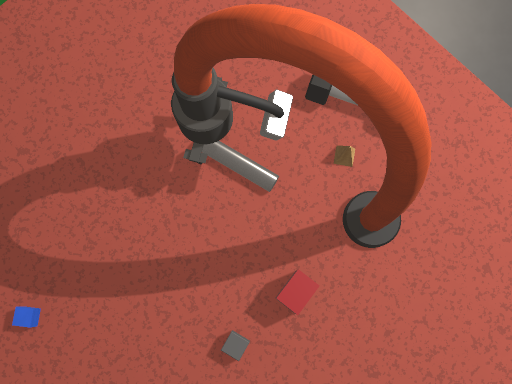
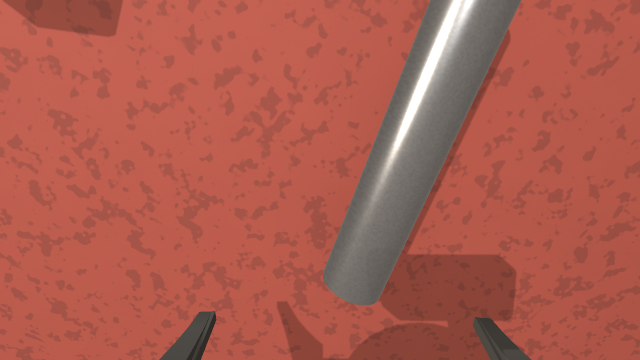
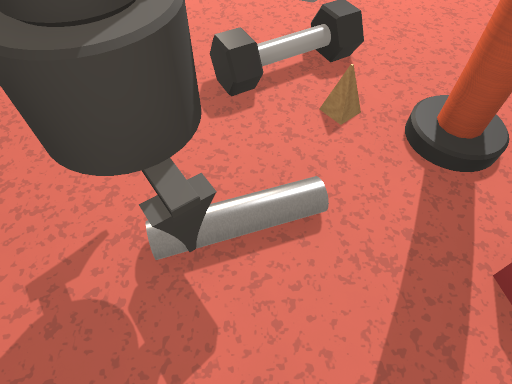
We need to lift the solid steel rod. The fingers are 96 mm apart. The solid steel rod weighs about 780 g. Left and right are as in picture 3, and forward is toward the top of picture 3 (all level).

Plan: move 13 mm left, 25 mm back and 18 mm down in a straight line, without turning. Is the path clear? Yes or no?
Yes
